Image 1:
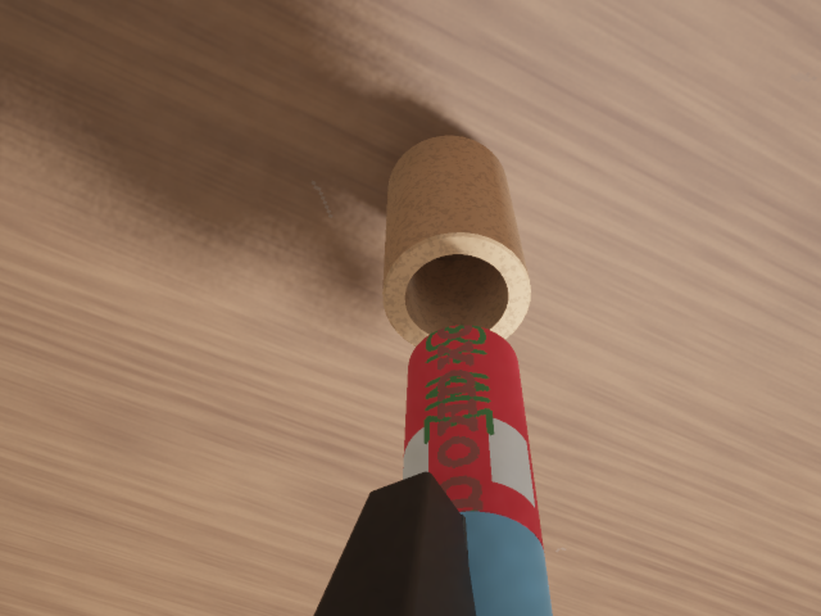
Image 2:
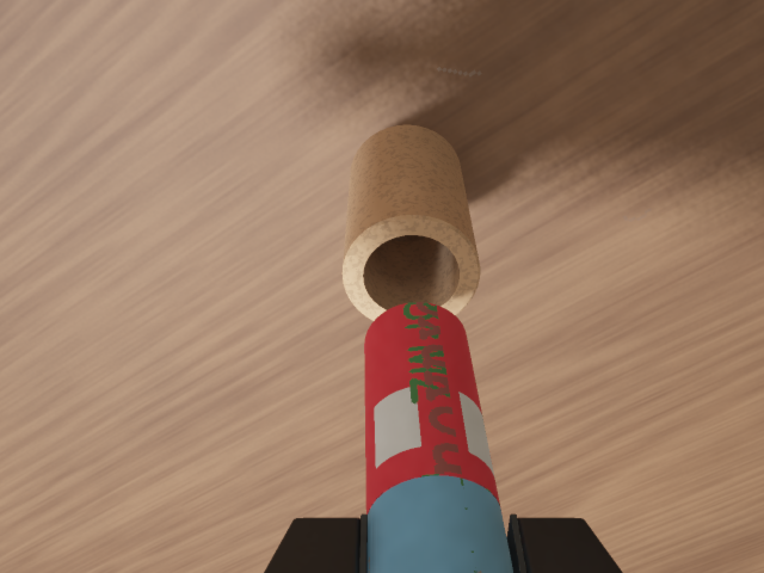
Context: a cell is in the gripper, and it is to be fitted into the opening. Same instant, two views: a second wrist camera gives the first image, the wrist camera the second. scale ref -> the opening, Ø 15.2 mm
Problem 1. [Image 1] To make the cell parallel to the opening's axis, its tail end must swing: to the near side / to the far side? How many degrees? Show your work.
If it were straight, the cell would be seen about 39° from end-on
It's seen about 38° from end-on
Its tail end leans 39 - 38 = 1° to the near side, so its tip points to the far side
So: 1 degree to the far side
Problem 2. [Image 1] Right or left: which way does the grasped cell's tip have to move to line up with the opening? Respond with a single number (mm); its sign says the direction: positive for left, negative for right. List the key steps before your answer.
Tip at (463, 368), opening at (456, 298)
Gap along the axis ≈ 16.4 mm
Pushed straight in, it lands at (457, 298)
Its miss has a component of 0.5 px right
Scale that way ≈ 6.85 px/mm
Offset = 0.5 / 6.85 = 0.1 mm
So: 0.1
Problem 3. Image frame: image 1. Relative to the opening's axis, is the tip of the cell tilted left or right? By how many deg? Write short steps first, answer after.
Tip at (463, 368)
30 mm back along its center line: (471, 555)
If it were straight, that would be at (479, 558)
The difference has a component of 7.7 px left
At about 10.12 px/mm, that's 7.7 / 10.12 = 0.8 mm
Its tail end leans asin(0.8 / 30) = 2° that way, so its tip points right
So: 2 degrees right
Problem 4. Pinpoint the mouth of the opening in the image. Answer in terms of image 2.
(411, 276)
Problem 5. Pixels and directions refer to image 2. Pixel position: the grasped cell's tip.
(415, 342)
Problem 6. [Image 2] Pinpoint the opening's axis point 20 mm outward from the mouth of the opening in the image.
(416, 358)
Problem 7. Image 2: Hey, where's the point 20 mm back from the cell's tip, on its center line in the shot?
(426, 447)
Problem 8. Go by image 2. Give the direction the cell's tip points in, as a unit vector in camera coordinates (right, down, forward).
[-0.03, -0.55, 0.83]
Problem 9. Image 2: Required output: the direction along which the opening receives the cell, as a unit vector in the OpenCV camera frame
[0.00, -0.57, 0.82]
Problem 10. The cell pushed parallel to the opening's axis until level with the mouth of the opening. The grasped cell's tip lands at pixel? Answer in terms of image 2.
(411, 277)
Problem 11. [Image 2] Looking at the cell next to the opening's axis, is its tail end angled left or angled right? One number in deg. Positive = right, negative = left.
2
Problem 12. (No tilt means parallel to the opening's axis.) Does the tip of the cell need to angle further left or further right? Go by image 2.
Further right
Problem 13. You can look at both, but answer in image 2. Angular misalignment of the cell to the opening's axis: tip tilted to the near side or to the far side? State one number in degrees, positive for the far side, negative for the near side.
1
